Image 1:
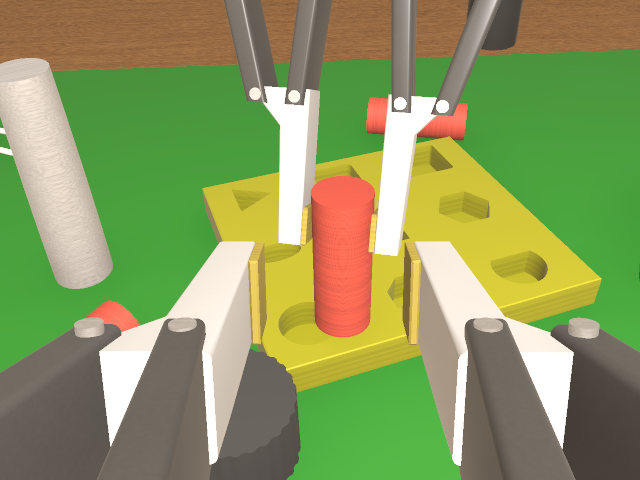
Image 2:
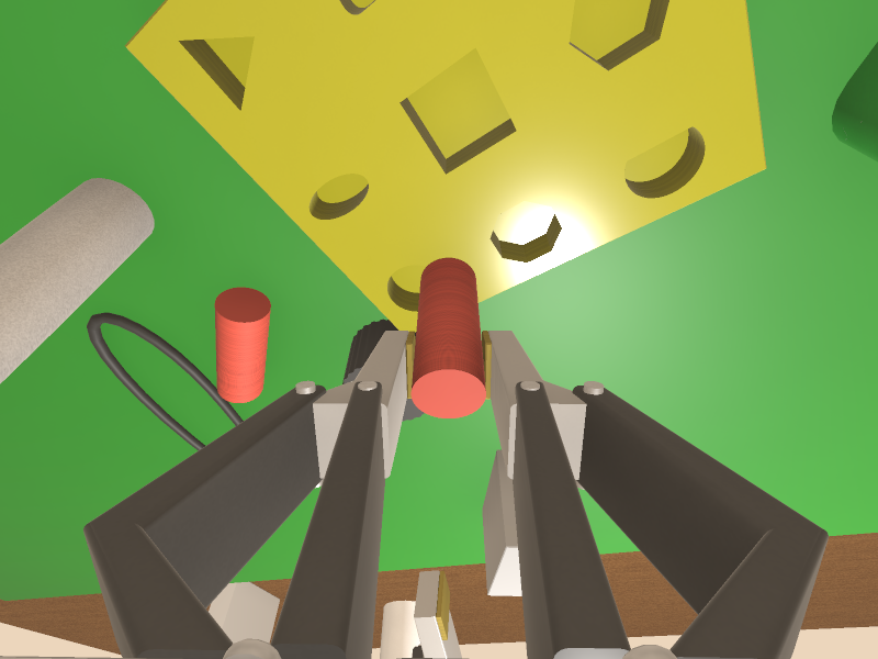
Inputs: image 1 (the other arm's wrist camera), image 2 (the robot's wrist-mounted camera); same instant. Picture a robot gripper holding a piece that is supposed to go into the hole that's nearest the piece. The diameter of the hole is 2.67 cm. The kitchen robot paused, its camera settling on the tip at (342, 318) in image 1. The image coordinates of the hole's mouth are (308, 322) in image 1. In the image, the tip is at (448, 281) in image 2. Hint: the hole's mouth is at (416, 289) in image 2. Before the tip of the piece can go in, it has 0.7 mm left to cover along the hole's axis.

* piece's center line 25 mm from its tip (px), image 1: (342, 274)
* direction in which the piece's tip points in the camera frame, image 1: [0.02, 0.81, 0.58]
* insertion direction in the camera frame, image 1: [0.02, 0.79, 0.62]
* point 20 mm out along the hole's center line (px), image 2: (414, 319)
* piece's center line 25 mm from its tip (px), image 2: (448, 317)
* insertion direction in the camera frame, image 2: [0.01, -0.69, 0.73]
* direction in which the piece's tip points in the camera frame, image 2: [0.02, -0.66, 0.76]
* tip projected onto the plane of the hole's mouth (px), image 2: (448, 280)
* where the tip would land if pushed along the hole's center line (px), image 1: (342, 319)
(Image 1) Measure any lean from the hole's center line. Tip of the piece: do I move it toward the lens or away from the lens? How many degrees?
Away from the lens, 2°
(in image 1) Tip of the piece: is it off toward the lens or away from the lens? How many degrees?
Toward the lens, 2°
